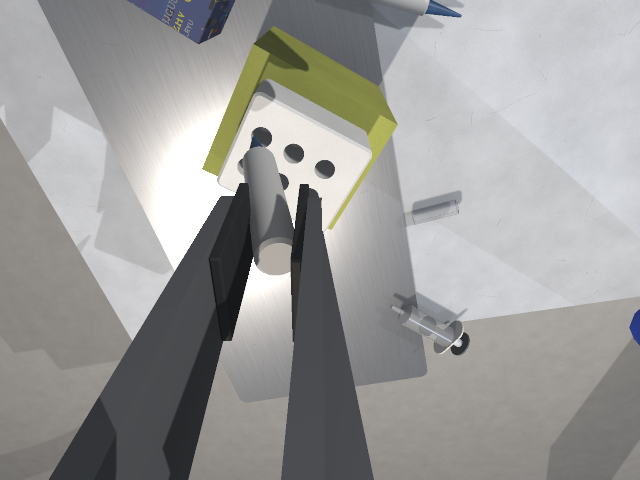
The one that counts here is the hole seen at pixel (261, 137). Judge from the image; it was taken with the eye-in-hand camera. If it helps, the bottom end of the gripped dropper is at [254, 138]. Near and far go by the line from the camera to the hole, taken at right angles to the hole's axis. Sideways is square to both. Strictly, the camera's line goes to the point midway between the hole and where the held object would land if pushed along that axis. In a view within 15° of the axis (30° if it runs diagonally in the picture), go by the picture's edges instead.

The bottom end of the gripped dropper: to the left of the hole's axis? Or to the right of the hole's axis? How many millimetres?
2.7 mm left

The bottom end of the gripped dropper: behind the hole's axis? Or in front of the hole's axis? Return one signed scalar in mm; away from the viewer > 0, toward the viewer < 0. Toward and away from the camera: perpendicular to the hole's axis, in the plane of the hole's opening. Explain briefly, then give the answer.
Leading end at [254, 138], hole at [261, 137]
Gap along the axis ≈ 18.7 mm
Pushed straight in, it lands at [260, 124]
Its miss has a component of 11.0 px toward the viewer
Scale that way ≈ 2.15 px/mm
Offset = 11.0 / 2.15 = 5.1 mm
Answer: -5.1

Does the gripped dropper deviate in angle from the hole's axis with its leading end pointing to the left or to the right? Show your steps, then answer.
Leading end at [254, 138]
50 mm back along its center line: [265, 195]
If it were straight, that would be at [230, 189]
The difference has a component of 34.2 px to the right
At about 3.31 px/mm, that's 34.2 / 3.31 = 10.3 mm
Its back end leans asin(10.3 / 50) = 12° that way, so its leading end points to the left
Answer: Left
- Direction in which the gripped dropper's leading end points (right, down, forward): [-0.19, -0.55, 0.81]
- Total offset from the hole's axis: 5.8 mm
